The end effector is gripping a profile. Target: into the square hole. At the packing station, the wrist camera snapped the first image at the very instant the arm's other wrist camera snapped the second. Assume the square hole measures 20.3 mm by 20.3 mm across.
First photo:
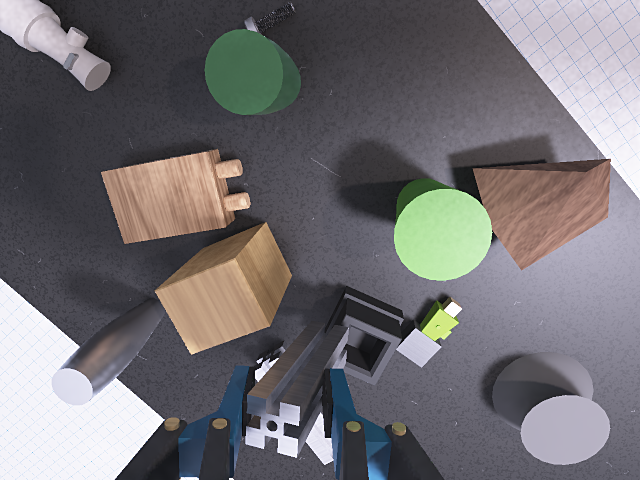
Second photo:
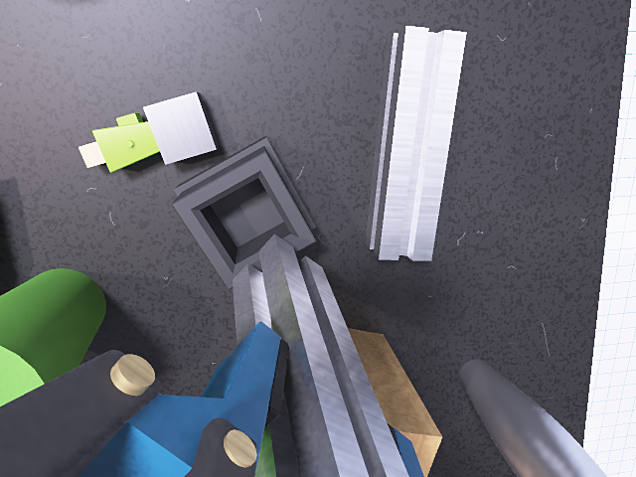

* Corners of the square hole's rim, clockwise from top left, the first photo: [351, 328], [386, 343], [370, 373], [335, 358]
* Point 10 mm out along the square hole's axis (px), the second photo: [245, 232]
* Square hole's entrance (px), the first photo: [360, 351]
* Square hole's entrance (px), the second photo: [246, 223]
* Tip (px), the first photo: [328, 341]
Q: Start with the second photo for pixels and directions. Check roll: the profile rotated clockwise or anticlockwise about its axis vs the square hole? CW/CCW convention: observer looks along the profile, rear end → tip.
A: Anticlockwise
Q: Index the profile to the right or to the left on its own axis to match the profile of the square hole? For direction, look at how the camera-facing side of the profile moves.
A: Right
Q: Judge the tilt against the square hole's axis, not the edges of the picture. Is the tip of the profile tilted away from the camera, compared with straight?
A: No
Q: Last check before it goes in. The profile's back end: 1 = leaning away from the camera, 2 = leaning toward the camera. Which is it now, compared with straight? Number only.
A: 1
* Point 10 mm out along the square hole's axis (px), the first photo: [360, 362]
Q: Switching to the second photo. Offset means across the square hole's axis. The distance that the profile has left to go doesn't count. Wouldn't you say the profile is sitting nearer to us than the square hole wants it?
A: No
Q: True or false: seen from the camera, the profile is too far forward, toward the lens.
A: False
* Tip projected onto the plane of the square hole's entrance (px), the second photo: [277, 270]
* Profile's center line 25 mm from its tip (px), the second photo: [290, 324]
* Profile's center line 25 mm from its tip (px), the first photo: [314, 362]
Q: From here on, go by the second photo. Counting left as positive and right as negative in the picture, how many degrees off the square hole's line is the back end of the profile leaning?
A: -4°
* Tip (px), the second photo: [278, 273]
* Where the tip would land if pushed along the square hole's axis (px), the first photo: [329, 338]
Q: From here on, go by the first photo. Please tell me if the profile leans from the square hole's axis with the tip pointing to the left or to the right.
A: Right
